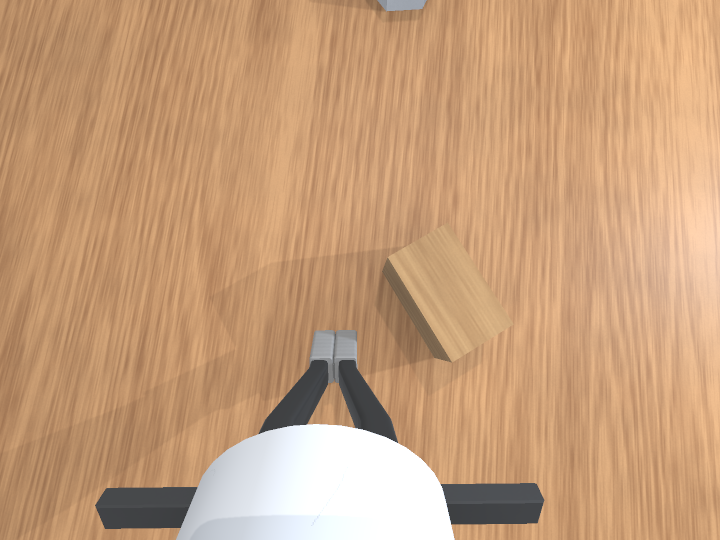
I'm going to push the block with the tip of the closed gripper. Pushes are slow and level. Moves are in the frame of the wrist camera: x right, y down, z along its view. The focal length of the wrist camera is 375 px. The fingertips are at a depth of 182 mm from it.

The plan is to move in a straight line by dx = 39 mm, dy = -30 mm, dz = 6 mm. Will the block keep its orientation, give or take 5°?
No

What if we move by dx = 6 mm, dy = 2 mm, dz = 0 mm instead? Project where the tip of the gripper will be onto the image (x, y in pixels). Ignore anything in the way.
(348, 346)
